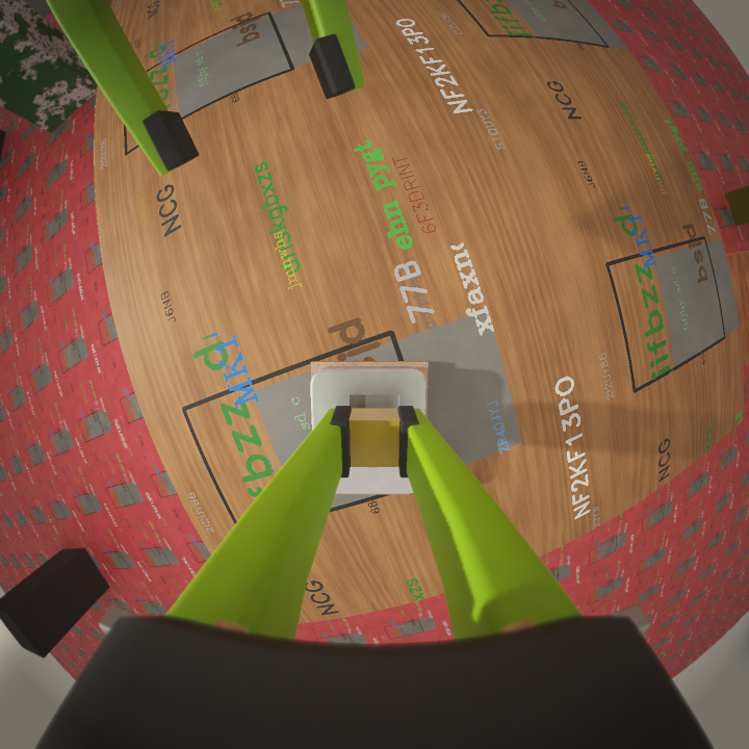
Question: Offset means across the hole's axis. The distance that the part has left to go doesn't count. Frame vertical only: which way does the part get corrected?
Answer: Toward the top
